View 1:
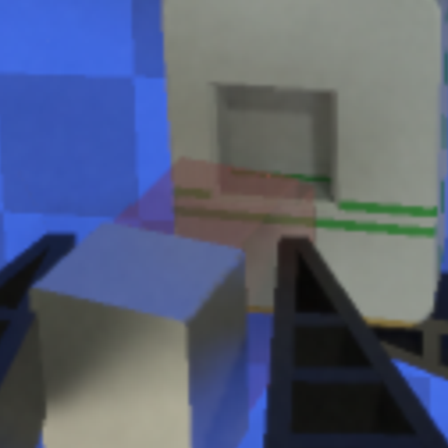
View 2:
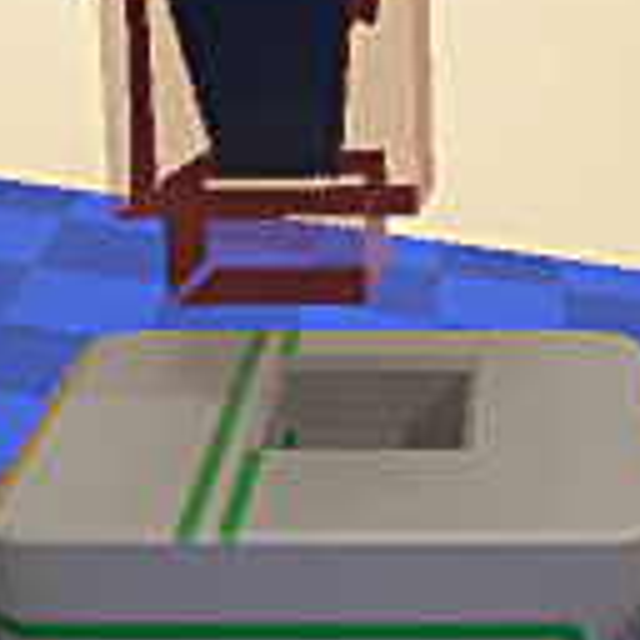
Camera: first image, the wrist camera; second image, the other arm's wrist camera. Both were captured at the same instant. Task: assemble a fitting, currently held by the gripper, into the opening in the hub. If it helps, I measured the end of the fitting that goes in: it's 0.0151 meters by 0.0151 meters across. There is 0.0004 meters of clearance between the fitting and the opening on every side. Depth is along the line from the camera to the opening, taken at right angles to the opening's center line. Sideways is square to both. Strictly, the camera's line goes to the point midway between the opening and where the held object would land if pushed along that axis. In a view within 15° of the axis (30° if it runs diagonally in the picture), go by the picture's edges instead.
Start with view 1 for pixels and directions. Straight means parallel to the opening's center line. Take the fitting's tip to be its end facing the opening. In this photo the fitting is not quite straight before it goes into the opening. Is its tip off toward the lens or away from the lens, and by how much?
Toward the lens, 5°
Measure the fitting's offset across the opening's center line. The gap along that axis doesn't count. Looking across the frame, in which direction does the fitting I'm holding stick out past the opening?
To the right.
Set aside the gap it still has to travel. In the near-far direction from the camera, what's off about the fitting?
It's too far from the camera.
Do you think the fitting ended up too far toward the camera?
No
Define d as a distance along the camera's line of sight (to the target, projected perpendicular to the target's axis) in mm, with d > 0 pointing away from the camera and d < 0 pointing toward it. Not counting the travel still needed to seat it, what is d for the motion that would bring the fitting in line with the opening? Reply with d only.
-5.4
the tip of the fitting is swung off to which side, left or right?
right
